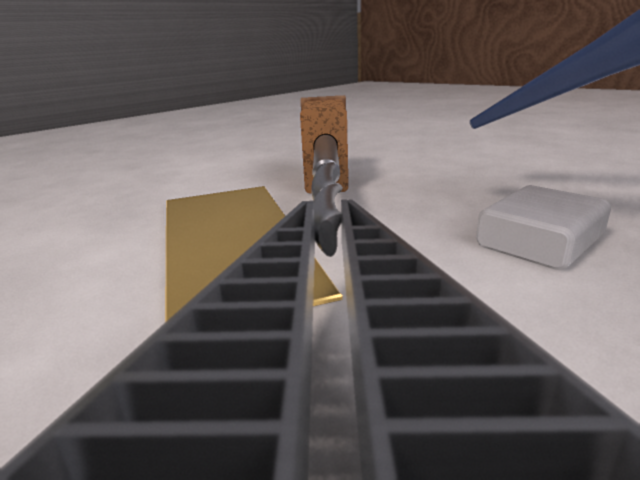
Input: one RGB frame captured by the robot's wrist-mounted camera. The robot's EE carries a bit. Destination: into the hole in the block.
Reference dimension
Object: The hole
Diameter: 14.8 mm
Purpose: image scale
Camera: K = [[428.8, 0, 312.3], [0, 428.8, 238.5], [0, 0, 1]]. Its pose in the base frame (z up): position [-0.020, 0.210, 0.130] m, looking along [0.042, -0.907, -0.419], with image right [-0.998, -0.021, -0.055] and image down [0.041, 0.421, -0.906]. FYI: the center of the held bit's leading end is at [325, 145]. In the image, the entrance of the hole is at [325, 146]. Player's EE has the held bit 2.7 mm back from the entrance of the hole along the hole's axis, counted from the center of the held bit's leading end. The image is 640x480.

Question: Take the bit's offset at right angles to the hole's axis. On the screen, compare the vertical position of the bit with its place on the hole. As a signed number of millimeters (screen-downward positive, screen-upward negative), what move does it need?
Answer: +1.1 mm
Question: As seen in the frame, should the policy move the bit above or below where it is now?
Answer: Below
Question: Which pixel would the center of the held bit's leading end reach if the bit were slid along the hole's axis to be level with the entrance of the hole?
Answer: [325, 144]
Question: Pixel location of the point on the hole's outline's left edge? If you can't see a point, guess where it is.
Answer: [313, 146]
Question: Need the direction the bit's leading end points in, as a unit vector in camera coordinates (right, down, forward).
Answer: [0.02, -0.42, 0.91]
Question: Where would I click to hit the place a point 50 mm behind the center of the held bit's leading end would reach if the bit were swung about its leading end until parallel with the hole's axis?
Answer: [326, 169]
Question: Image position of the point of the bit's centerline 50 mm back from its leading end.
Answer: [326, 169]
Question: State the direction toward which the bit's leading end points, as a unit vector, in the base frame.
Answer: [0.00, -1.00, 0.00]
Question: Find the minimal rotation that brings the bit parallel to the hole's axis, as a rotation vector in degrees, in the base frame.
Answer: [0, 0, 0]
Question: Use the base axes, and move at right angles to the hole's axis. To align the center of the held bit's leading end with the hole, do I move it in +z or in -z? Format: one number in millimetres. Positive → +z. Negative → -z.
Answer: -1.1
